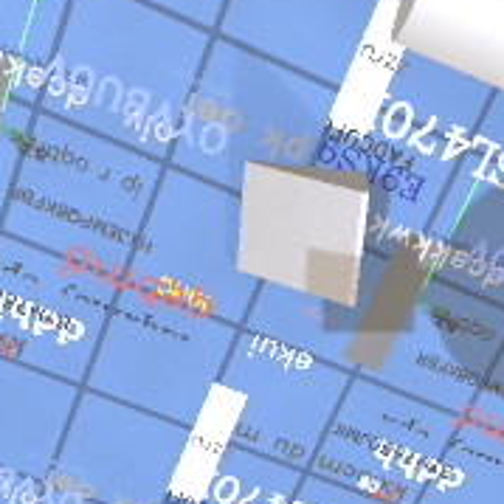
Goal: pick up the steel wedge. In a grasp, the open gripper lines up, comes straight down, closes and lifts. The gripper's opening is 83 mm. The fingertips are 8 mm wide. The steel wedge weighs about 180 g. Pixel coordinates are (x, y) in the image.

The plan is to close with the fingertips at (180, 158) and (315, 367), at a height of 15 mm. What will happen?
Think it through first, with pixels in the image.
Way in: clear.
Between the pads: nothing. They close 3 mm short of it.
Answer: The fingers miss it, and close on air.
